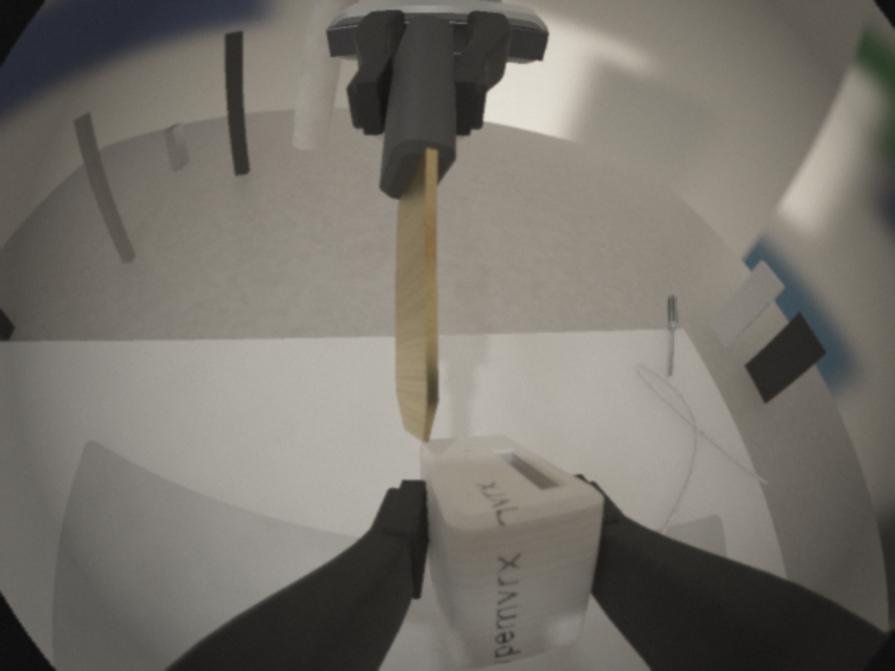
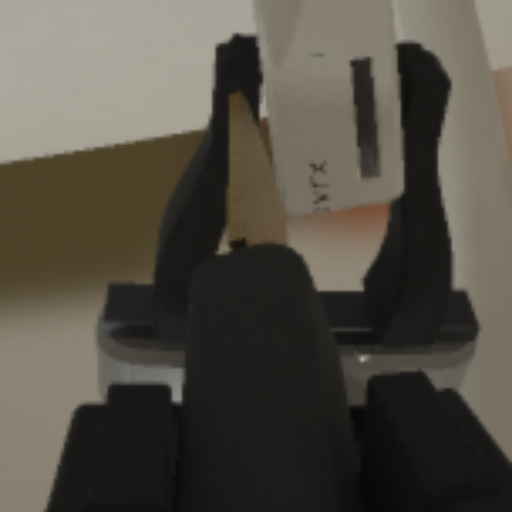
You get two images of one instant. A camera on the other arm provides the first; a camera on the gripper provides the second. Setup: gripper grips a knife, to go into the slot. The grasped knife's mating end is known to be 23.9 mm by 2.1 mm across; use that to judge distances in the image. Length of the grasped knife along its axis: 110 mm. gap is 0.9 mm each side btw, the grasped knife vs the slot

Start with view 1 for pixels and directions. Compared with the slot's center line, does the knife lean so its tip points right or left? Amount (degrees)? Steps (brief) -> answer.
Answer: Tip at (415, 435)
50 mm back along its center line: (414, 195)
If it were straight, that would be at (414, 193)
The difference has a component of 1.0 px left
At about 4.57 px/mm, that's 1.0 / 4.57 = 0.2 mm
Its rear end leans asin(0.2 / 50) = 0° that way
Answer: 0°
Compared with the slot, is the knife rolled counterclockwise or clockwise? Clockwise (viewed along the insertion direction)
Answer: Counterclockwise
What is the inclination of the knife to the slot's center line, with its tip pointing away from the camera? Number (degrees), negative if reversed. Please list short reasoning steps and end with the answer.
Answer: Tip at (415, 435)
50 mm back along its center line: (414, 195)
If it were straight, that would be at (414, 193)
The difference has a component of 1.9 px farther from the camera
At about 2.3 px/mm, that's 1.9 / 2.3 = 0.8 mm
Its rear end leans asin(0.8 / 50) = 1° that way, so its tip points closer to the camera
Answer: -1
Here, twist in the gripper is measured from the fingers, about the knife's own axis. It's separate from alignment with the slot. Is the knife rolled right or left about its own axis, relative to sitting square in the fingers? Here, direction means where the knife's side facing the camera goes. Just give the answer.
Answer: Right
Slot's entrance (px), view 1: (524, 465)
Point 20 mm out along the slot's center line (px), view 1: (524, 366)
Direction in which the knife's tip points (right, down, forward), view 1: [0.02, 0.99, -0.12]
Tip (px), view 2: (256, 134)
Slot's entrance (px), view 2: (366, 121)
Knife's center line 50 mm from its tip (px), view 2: (267, 298)
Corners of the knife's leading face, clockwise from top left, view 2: (240, 101), (246, 99), (271, 166), (265, 167)
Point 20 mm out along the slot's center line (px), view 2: (385, 170)
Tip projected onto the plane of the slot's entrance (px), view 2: (255, 118)
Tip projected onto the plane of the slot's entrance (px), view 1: (416, 469)
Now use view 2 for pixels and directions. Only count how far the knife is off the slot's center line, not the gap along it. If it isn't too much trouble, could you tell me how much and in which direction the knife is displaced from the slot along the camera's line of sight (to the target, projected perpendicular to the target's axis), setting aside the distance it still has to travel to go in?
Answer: 6.2 mm toward the camera
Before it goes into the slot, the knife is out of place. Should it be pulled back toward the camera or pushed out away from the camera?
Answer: Pushed out
